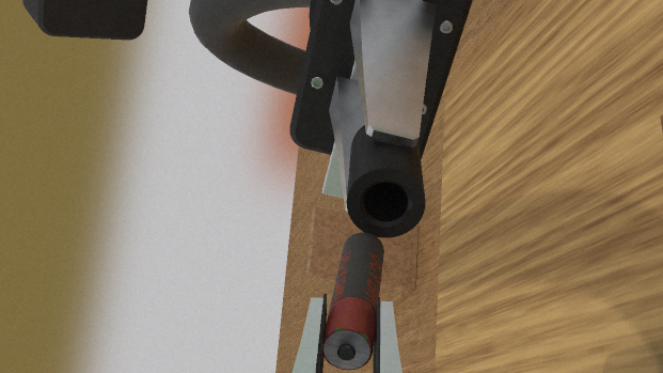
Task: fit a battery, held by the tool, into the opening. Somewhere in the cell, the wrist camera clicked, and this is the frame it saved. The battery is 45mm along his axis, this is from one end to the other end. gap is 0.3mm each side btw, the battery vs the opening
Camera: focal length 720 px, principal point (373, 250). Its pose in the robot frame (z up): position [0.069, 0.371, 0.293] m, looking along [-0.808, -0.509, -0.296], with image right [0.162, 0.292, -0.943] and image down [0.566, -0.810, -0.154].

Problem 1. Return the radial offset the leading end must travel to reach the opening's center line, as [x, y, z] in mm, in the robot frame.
[0.3, 13.6, -1.7]
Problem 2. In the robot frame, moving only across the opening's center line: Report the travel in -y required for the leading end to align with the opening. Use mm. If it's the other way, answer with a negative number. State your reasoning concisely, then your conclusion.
Move right ≈ 5.5 mm, along [0.17, 0.28, -0.94]
Move away from the camera ≈ -12.5 mm, along [0.05, -0.96, -0.28]
y: 5.5 × 0.28 + -12.5 × -0.96 = 13.5 mm
Answer: -13.5
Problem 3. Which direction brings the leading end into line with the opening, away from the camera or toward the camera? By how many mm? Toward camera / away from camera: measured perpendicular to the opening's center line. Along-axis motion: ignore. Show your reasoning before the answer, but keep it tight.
Leading end at (363, 250), opening at (386, 204)
Gap along the axis ≈ 1.7 mm
Pushed straight in, it lands at (363, 246)
Its miss has a component of 42.8 px away from the camera
Scale that way ≈ 3.42 px/mm
Offset = 42.8 / 3.42 = 12.5 mm
Answer: toward, 12.5 mm
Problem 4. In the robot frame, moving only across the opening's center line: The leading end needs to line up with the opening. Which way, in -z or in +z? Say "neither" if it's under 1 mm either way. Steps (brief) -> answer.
Move right ≈ 5.5 mm, along [0.17, 0.28, -0.94]
Move away from the camera ≈ -12.5 mm, along [0.05, -0.96, -0.28]
z: 5.5 × -0.94 + -12.5 × -0.28 = -1.7 mm
Answer: -z
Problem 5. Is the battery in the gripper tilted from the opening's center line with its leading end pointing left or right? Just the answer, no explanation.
right
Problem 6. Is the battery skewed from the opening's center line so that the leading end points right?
yes
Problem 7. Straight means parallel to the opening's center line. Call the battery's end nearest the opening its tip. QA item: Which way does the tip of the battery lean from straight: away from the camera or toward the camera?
The tip leans 5° away from the camera.
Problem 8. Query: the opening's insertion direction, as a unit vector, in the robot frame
[-0.98, 0.00, -0.18]
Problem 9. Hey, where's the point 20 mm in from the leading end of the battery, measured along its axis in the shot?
(357, 289)
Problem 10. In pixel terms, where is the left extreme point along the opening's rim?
(363, 203)
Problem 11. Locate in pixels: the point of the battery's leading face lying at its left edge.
(344, 249)
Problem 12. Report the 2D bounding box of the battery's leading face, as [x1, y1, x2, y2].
[344, 232, 383, 267]
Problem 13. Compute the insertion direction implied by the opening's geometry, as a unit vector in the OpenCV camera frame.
[0.01, -0.53, 0.85]
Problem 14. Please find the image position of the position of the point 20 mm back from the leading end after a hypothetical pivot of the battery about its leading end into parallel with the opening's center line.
(362, 295)
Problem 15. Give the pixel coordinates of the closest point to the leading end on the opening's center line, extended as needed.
(386, 207)
